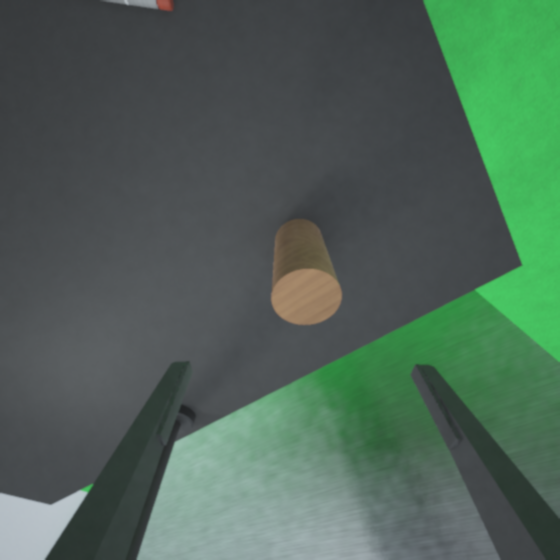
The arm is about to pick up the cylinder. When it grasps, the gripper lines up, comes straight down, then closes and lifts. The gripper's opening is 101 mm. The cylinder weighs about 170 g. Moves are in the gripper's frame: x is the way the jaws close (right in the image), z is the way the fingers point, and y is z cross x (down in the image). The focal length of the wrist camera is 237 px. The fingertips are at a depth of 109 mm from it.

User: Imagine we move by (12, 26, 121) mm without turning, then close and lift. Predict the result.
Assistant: It's held firmly, and lifts cleanly.

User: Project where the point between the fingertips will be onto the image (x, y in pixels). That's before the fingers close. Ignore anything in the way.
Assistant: (304, 276)

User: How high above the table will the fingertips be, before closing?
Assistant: 78 mm

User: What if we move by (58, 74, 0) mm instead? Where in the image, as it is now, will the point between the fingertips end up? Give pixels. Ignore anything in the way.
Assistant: (387, 443)

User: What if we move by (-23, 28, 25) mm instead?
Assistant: (259, 360)

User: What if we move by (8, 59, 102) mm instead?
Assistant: (299, 315)

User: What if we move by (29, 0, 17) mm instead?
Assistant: (356, 340)

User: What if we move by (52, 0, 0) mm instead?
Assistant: (414, 368)

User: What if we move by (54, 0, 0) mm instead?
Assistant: (419, 368)

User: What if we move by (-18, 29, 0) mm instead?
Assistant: (264, 401)

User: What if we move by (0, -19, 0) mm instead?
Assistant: (304, 338)
